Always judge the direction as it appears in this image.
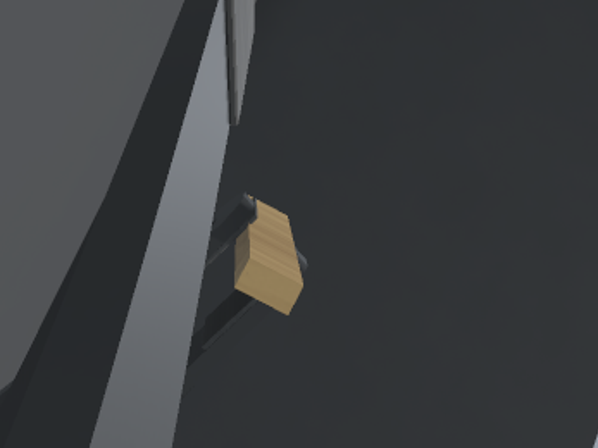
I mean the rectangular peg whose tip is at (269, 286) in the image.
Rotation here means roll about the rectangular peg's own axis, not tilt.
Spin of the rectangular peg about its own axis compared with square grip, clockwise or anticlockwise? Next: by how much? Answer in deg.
anticlockwise, 20 deg
